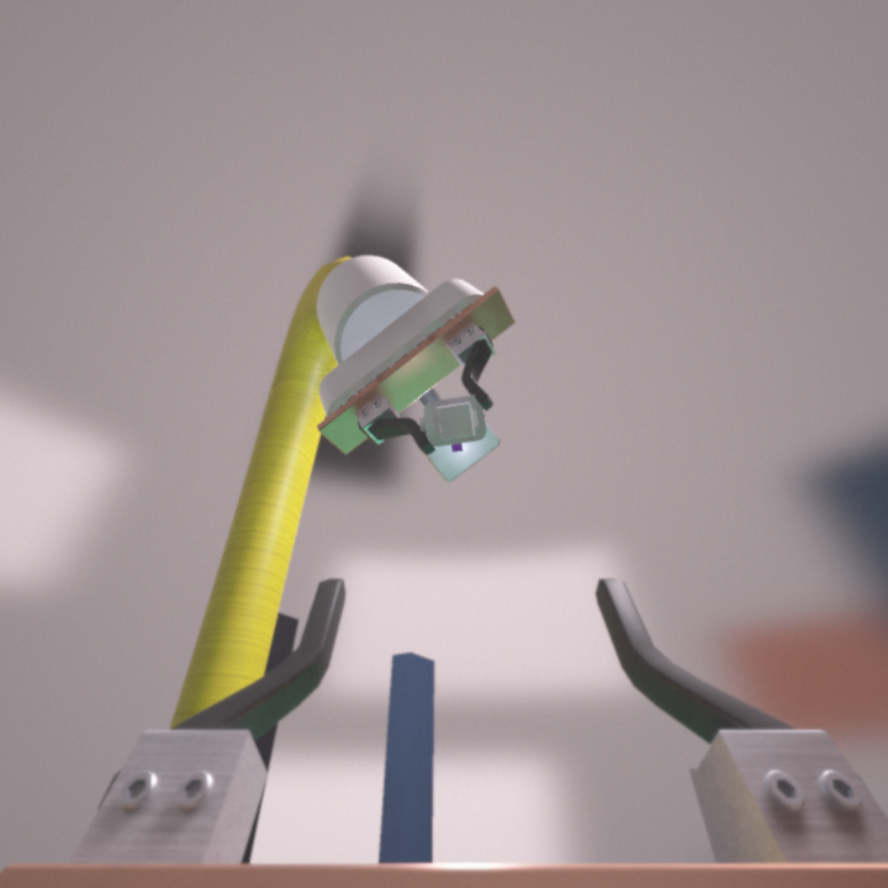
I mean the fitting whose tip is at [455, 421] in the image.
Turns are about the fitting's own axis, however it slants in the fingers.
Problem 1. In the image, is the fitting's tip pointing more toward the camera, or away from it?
toward

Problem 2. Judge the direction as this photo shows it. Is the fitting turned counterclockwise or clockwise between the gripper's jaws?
clockwise
